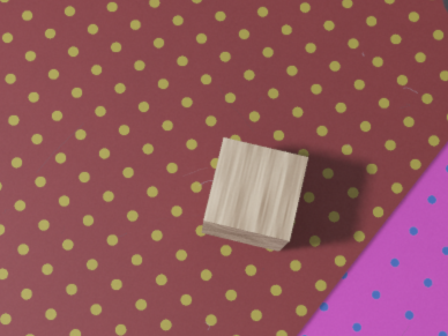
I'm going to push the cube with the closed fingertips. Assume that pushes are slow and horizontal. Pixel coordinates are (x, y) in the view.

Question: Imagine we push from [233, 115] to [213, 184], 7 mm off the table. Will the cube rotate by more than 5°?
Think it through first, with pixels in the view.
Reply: In the view, it goes mostly down.
The center of mass is at [252, 196]. Projected to the push's height, it's at [249, 202].
The push's line passes left of the center of mass.
Pushing down, left of the center of mass, turns it counterclockwise.
Answer: Yes
